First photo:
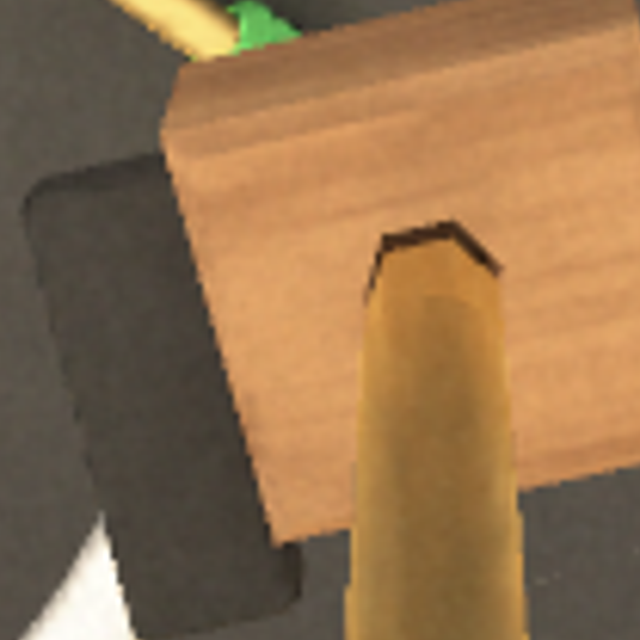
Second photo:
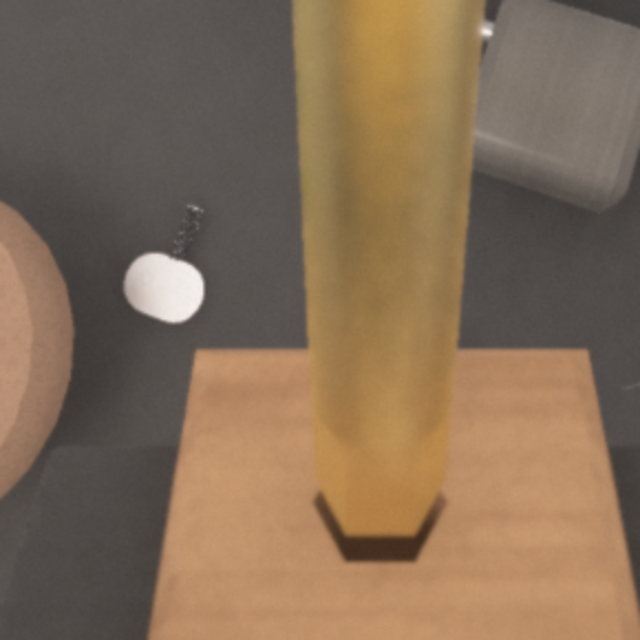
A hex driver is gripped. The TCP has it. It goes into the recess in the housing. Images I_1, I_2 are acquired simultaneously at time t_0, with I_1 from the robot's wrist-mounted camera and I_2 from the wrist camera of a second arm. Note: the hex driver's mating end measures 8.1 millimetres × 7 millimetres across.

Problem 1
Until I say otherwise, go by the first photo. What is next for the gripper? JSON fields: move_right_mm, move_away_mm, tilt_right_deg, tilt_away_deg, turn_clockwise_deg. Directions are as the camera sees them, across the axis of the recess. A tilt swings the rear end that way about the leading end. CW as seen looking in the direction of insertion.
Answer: {"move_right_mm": 0.0, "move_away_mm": 0.0, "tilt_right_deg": 0, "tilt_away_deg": 0, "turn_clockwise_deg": 0}
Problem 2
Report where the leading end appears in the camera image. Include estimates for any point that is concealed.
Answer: (432, 297)
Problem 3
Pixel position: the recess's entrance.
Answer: (432, 285)
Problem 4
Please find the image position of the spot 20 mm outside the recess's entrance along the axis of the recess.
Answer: (431, 420)
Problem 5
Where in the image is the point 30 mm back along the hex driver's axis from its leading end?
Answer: (435, 521)
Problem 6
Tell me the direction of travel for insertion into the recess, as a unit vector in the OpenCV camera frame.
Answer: [0.00, -0.30, 0.95]
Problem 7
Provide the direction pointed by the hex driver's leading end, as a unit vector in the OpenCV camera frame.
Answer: [0.00, -0.30, 0.95]
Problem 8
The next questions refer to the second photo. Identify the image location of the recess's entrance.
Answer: (380, 501)
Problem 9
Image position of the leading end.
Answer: (380, 483)
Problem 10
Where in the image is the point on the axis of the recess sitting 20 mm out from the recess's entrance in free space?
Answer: (380, 291)
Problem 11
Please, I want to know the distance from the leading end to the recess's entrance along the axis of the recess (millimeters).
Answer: 2.1 mm
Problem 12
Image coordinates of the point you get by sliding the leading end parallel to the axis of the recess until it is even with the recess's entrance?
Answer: (380, 501)
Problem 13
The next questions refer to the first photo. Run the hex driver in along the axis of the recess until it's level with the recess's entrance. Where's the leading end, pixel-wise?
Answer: (432, 284)
